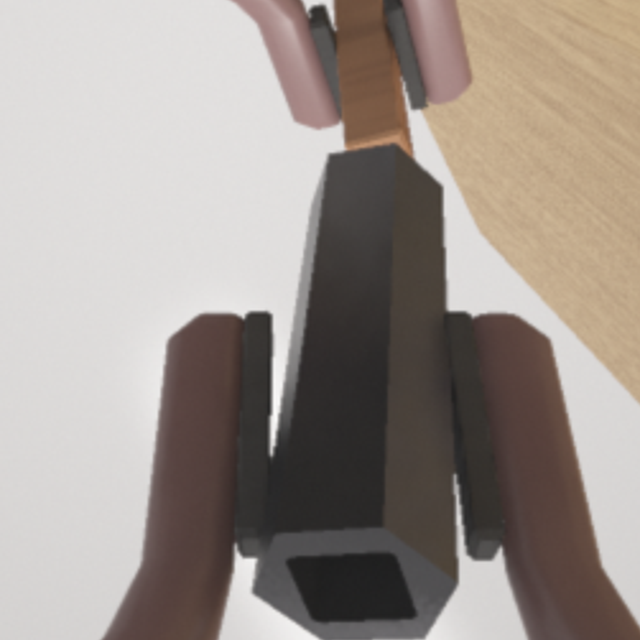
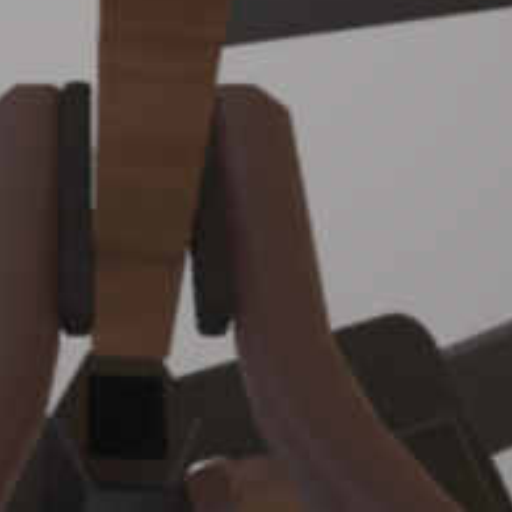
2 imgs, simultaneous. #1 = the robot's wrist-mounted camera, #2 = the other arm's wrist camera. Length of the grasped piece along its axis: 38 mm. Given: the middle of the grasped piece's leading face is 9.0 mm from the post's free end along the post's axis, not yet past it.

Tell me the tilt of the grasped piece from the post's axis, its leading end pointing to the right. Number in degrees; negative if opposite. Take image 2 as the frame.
3
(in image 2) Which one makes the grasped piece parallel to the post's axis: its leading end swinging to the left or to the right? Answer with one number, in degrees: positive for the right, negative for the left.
-3
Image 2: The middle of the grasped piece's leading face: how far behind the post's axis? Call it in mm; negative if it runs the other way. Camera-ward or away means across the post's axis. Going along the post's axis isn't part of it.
-5
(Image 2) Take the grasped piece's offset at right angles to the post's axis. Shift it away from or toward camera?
Away
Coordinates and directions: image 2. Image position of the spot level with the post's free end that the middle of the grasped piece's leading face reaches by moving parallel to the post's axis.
[130, 378]
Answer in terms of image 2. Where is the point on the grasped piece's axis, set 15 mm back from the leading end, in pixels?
[109, 500]
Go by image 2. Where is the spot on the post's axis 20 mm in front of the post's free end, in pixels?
[123, 399]
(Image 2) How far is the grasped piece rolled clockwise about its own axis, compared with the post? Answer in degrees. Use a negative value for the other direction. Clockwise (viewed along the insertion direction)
4
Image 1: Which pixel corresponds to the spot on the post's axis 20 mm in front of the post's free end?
[400, 318]
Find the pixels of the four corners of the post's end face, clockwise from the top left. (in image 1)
[348, 147], [398, 134], [412, 169], [363, 182]
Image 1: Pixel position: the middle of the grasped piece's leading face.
[375, 193]
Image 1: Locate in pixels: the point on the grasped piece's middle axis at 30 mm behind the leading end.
[359, 469]
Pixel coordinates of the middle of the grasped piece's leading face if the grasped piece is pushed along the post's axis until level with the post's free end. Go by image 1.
[368, 128]
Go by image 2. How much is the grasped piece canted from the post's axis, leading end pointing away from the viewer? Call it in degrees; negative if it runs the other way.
11
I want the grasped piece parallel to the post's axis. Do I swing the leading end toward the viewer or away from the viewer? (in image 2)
Toward
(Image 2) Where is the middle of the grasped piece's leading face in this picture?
[126, 415]
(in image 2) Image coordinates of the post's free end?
[131, 316]
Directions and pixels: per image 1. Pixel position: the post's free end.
[380, 158]
